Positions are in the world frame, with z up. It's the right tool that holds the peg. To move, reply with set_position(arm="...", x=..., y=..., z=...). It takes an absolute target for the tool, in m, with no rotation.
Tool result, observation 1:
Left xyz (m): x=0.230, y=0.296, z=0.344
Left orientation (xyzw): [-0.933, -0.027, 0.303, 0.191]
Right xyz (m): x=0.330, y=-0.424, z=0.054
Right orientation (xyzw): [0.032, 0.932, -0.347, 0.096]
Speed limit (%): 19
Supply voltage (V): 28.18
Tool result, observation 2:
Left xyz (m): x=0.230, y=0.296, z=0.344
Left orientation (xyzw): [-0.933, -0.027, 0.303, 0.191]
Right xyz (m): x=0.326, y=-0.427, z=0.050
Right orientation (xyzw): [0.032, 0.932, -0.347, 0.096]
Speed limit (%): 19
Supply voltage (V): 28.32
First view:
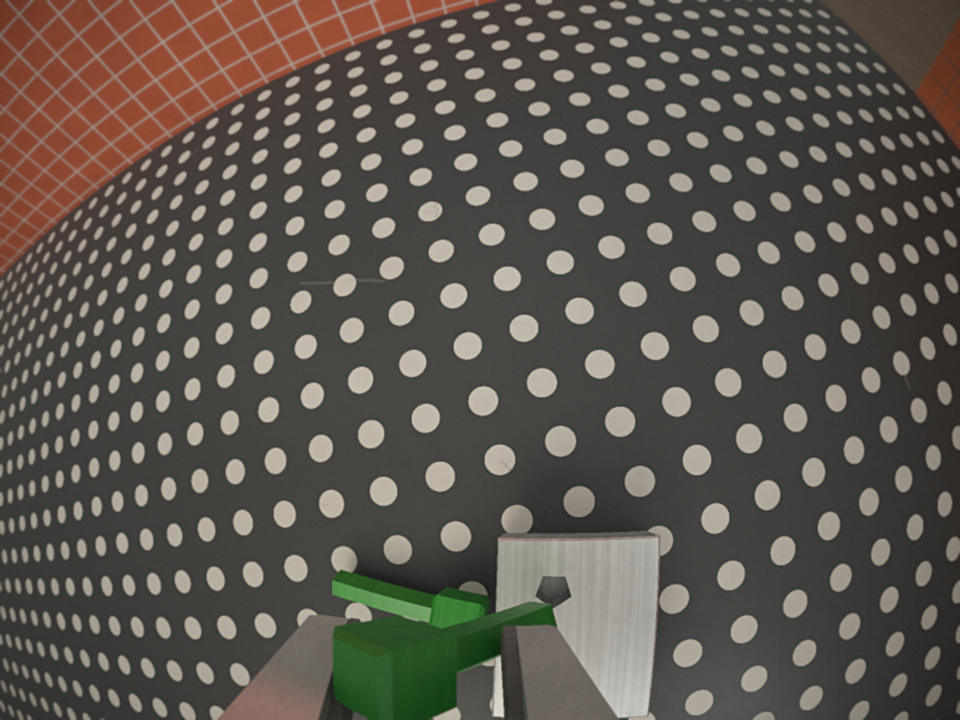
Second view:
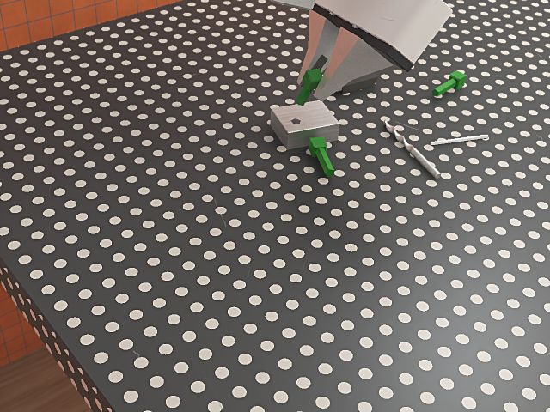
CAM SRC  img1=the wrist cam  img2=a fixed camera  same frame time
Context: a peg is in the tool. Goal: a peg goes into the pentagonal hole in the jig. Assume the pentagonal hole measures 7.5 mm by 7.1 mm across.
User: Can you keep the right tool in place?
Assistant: set_position(arm="right", x=0.326, y=-0.427, z=0.050)
